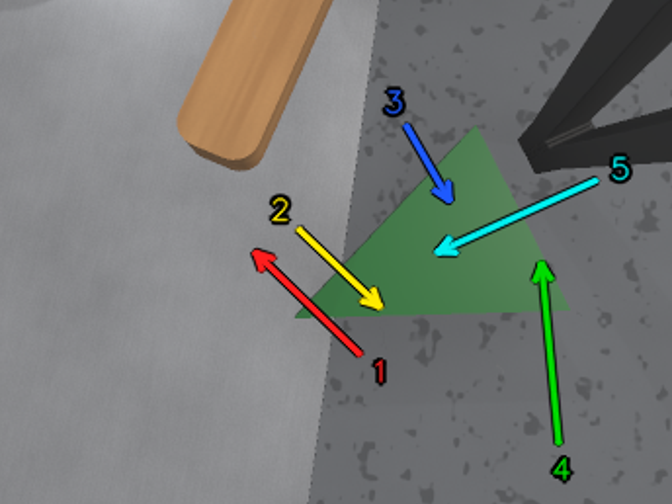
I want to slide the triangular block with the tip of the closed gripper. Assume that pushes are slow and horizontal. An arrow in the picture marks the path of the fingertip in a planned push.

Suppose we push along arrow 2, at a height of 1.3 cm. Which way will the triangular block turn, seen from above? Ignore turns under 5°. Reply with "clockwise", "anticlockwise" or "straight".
anticlockwise
